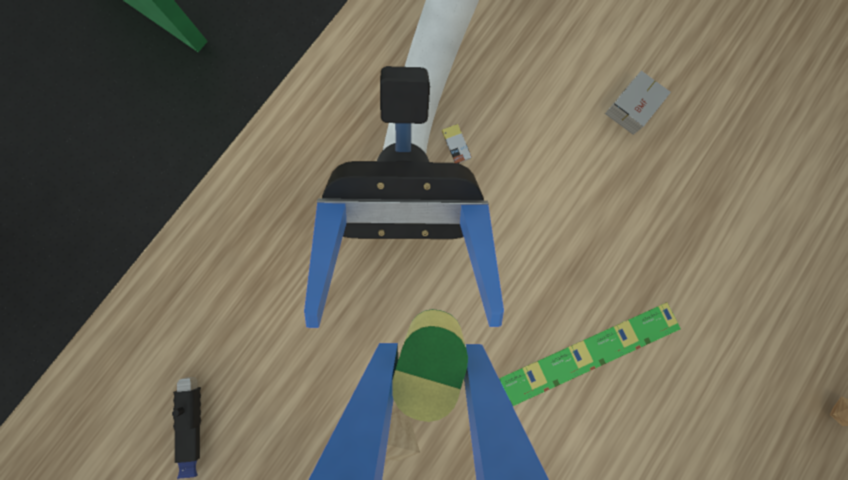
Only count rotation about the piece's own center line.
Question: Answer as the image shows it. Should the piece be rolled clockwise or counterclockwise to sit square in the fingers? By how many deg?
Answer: counterclockwise, 15 degrees
